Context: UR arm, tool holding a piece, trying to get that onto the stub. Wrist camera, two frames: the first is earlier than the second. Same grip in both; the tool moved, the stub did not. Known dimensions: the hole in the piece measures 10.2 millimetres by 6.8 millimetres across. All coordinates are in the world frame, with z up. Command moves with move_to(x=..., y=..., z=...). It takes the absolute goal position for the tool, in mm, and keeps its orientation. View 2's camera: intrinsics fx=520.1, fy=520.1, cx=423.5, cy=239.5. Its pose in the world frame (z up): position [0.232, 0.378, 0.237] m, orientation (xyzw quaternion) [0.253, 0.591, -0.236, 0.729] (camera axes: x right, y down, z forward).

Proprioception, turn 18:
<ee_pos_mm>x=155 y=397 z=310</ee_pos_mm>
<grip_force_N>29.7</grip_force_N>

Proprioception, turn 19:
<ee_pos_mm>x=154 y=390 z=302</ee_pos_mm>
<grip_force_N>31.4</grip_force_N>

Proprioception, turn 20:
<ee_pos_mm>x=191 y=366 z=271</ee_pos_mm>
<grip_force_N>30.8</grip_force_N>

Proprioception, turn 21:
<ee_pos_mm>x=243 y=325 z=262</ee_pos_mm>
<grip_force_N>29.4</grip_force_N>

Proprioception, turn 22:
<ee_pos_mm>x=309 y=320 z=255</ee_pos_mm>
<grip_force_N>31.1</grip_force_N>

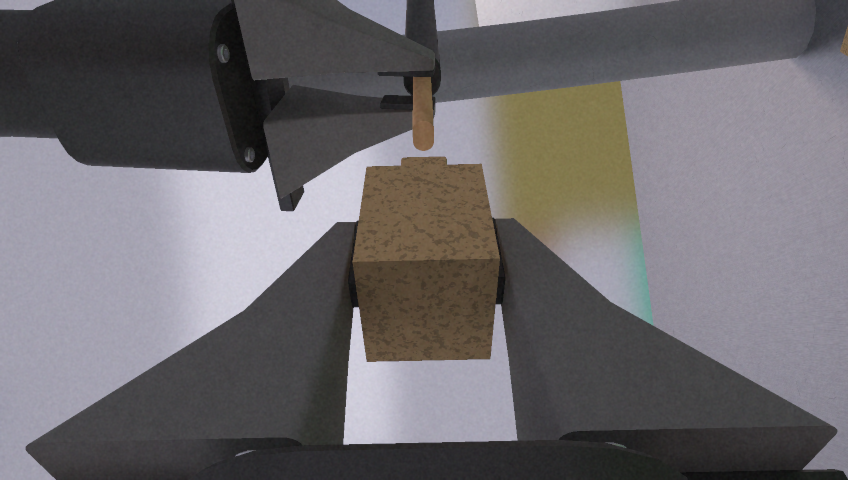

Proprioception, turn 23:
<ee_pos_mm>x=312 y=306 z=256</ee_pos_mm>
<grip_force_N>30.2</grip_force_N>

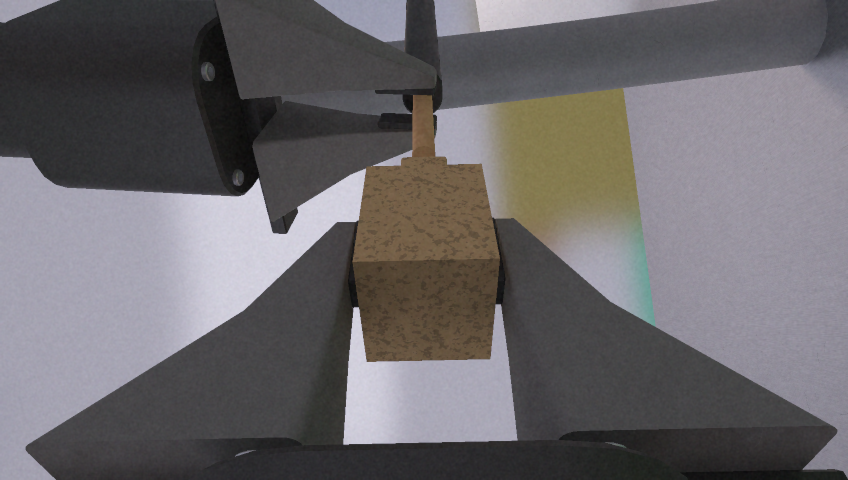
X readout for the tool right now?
312 mm

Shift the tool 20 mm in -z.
move_to(x=312, y=306, z=236)

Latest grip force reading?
30.2 N

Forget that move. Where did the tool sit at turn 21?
x=243 y=325 z=262
